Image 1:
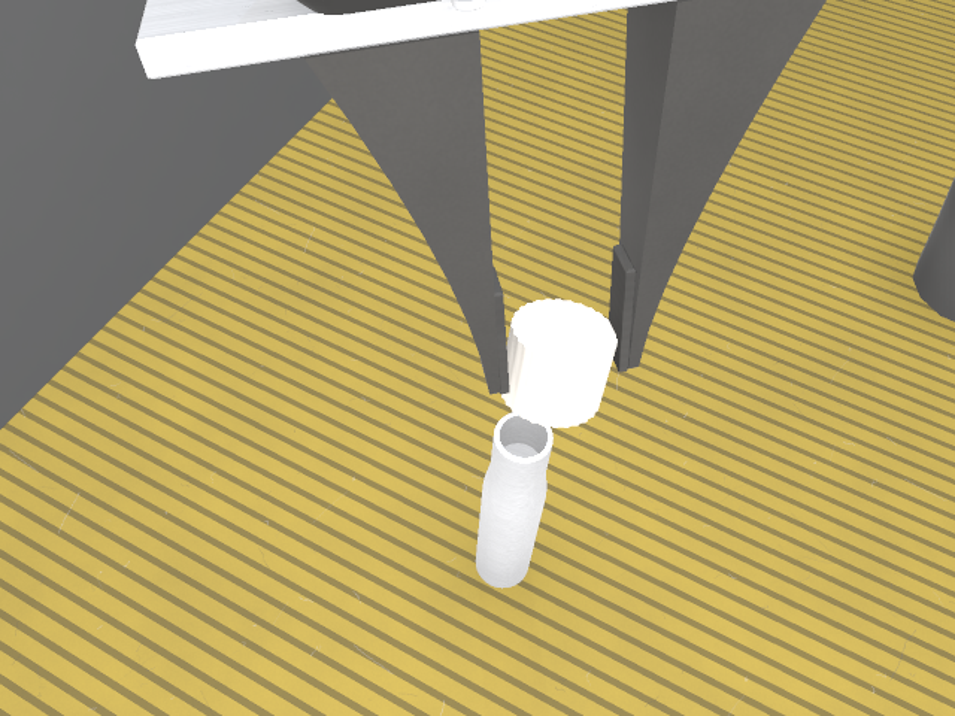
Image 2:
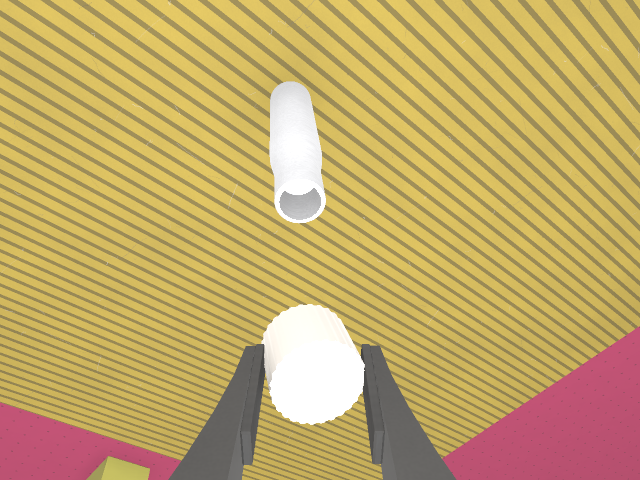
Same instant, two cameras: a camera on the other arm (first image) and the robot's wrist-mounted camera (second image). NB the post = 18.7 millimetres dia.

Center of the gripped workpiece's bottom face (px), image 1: [549, 392]
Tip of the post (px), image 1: [523, 435]
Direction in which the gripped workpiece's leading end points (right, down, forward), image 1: [-0.12, 0.77, 0.62]
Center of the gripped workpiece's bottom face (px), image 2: [304, 342]
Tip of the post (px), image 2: [300, 202]
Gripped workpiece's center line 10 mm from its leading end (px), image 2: [311, 362]
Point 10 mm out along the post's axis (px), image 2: [301, 216]
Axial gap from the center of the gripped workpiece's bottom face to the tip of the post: 52 mm
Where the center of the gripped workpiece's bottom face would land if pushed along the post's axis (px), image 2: [296, 240]
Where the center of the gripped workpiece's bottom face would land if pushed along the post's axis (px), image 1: [530, 485]
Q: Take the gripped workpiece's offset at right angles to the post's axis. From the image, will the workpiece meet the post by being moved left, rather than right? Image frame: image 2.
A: No
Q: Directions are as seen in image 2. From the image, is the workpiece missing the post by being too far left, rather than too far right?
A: Yes
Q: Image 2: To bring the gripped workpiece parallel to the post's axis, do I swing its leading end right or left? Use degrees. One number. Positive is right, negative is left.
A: 9
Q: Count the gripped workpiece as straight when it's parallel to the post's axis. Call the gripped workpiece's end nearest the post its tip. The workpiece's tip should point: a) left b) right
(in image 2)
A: b
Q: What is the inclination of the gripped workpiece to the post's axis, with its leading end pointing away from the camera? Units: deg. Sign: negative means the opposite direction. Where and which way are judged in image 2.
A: 15
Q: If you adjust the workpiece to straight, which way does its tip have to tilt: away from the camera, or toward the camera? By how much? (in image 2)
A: Toward the camera, 15 degrees
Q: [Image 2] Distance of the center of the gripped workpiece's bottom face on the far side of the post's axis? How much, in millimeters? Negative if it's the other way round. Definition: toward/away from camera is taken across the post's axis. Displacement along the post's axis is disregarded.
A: 17
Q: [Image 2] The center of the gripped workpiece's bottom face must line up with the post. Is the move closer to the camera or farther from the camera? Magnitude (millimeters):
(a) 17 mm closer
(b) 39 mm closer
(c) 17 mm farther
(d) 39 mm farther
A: a
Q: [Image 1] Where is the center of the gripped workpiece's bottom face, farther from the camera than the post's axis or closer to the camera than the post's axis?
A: Closer
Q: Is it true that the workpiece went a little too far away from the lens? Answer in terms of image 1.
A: No
